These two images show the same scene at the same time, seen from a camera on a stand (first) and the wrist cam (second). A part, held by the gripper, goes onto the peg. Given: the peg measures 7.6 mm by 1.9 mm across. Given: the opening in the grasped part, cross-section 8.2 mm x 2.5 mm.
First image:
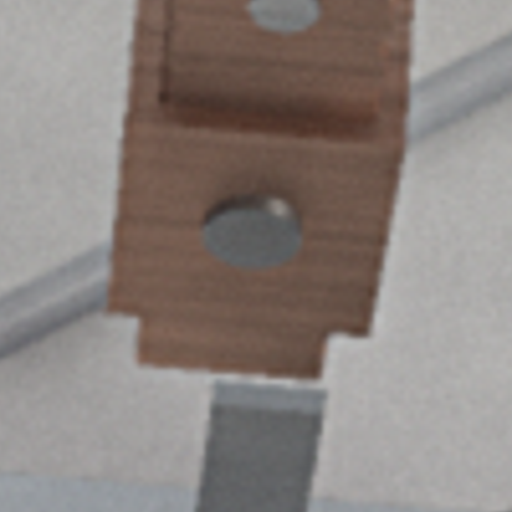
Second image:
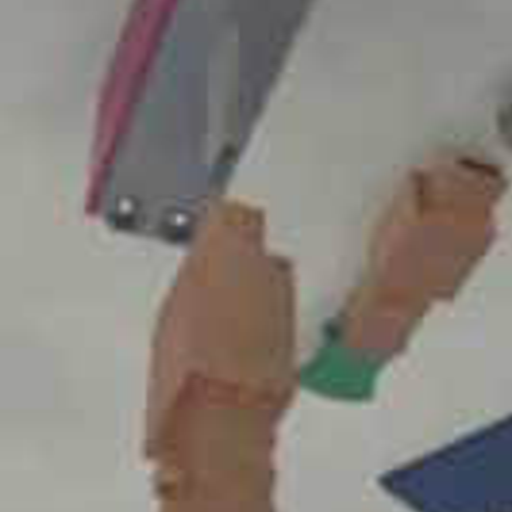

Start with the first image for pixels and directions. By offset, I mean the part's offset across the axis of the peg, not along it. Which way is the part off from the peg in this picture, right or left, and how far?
Left, 3.2 mm

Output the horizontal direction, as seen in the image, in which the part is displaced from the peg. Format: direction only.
left

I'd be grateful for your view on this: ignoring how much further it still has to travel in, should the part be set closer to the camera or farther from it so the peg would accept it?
farther

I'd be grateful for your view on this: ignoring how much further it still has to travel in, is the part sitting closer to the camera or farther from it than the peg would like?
closer
